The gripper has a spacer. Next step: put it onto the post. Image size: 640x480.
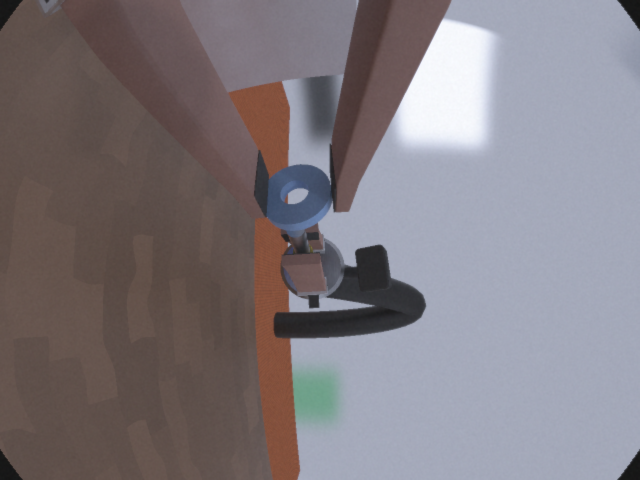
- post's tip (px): [295, 228]
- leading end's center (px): [297, 199]
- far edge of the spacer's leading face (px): [291, 174]
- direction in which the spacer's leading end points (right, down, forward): [0.18, 0.40, 0.90]
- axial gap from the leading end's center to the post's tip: 17.8 mm
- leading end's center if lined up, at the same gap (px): [290, 211]
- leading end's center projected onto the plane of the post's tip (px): [302, 217]
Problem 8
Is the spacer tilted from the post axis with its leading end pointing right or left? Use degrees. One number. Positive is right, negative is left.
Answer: 8
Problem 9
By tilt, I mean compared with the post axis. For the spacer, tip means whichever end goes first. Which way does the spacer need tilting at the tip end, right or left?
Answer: Left
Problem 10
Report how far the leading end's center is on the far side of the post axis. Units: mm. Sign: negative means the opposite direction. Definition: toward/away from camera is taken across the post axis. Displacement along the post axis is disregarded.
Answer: 5.0
